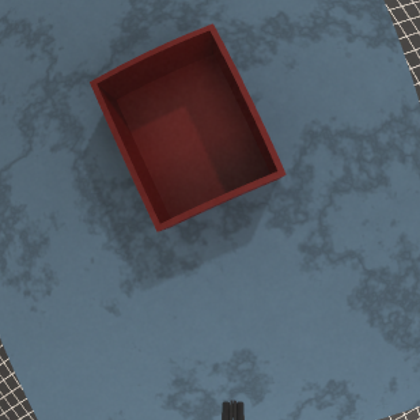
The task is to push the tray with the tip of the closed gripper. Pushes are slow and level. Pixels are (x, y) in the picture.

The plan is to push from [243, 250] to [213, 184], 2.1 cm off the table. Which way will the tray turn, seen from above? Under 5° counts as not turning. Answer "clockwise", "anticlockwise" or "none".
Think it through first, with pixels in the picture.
In the picture, it goes mostly up.
The center of mass is at [189, 130].
The push's line passes through the center of mass.
Pushing up, through the center of mass, slides it with almost no turn.
Answer: none
